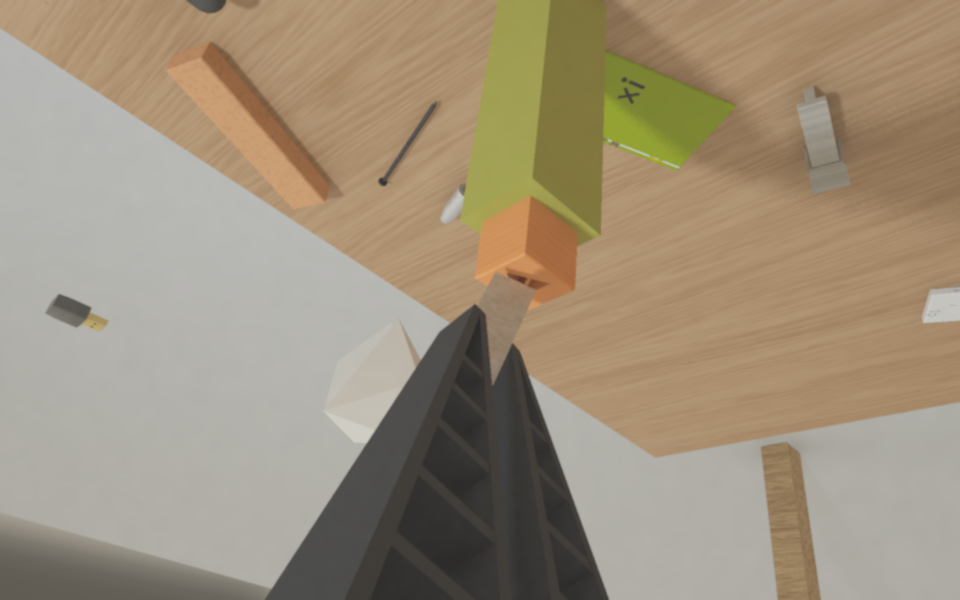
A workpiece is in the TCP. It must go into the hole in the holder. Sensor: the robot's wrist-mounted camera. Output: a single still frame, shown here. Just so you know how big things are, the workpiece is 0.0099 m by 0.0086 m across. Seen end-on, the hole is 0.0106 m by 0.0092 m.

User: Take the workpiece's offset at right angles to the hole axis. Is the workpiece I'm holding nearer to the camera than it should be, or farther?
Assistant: It's nearer than it should be.

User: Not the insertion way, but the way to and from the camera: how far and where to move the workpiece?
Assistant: 3.9 mm farther from the camera

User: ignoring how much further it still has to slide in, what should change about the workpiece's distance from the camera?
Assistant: make it farther

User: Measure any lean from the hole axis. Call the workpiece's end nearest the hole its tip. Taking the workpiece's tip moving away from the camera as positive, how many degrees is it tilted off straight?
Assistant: 14.4°

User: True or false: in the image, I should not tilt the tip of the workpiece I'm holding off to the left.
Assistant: False

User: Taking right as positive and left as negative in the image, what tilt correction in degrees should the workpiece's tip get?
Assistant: -13.6°

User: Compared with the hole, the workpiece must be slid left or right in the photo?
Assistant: Right

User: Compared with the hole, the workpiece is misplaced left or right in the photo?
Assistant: Left
